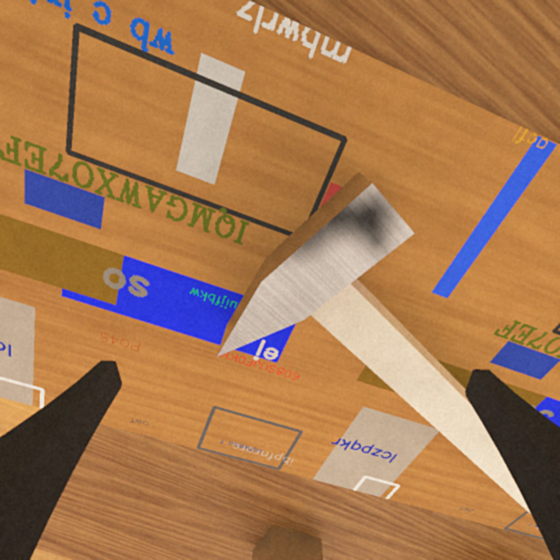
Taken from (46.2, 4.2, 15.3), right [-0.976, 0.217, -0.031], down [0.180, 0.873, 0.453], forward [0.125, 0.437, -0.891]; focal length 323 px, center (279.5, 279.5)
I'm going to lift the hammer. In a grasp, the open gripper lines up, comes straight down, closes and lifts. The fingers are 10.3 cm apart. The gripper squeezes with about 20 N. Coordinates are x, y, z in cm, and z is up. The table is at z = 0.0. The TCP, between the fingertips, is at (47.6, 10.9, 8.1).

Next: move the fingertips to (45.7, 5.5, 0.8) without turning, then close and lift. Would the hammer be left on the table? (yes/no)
yes

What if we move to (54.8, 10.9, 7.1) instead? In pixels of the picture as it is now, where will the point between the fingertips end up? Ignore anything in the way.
(88, 385)

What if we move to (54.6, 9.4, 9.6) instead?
(15, 413)
